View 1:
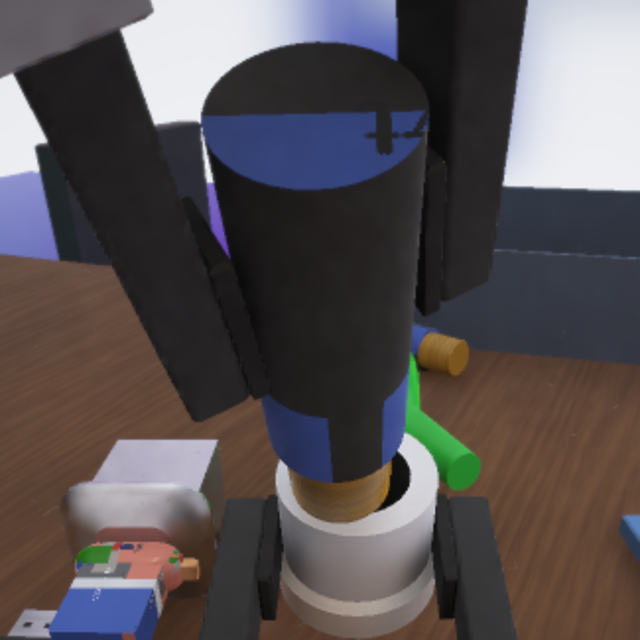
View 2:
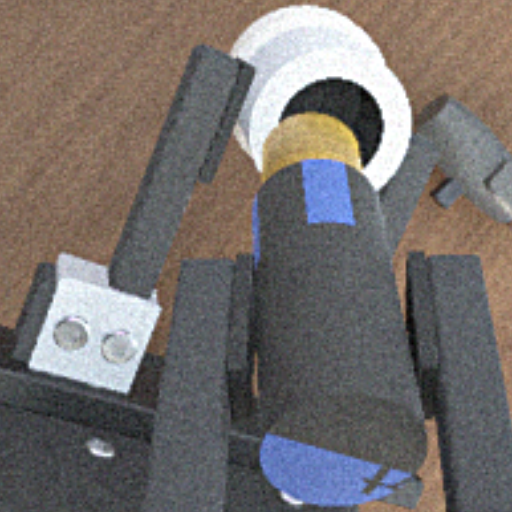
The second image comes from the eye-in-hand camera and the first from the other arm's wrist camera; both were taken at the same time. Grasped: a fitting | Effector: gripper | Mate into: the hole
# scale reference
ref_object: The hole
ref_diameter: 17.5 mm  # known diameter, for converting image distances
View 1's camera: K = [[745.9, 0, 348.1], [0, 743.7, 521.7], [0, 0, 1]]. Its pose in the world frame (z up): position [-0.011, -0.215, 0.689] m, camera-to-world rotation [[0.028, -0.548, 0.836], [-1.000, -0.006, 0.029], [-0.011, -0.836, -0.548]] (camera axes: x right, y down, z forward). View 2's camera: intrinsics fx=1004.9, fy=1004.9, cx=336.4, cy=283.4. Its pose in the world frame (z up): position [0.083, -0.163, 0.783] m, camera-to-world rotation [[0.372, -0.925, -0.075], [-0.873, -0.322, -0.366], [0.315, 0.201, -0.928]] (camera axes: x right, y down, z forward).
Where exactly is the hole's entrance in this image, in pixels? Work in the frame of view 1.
(356, 474)

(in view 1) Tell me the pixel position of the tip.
(340, 481)

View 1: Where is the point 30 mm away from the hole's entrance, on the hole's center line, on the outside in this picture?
(356, 313)

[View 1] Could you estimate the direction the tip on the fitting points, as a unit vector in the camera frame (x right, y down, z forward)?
[0.02, 0.45, 0.89]

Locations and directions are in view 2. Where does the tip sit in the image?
(309, 153)

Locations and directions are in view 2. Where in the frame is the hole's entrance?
(331, 131)

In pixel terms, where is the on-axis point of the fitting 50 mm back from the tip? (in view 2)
(336, 379)

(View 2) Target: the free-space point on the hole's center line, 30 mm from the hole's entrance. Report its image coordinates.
(377, 200)

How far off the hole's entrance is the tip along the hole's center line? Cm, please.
0.25 cm

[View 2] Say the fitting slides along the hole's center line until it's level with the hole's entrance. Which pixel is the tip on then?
(306, 148)

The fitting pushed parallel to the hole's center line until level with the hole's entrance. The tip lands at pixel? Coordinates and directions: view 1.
(340, 492)

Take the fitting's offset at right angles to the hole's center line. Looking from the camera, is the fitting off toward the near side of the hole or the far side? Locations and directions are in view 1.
Near side

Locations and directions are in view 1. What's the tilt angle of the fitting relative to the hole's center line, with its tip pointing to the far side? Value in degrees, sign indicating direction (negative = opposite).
+15

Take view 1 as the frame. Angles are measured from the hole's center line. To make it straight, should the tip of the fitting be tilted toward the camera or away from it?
The tip should be tilted 15° toward the camera.

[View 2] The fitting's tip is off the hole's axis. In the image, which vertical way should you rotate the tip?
Down

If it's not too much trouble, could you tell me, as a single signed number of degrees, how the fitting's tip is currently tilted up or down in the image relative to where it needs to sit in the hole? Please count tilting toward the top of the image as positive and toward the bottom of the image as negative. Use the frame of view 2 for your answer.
+13°
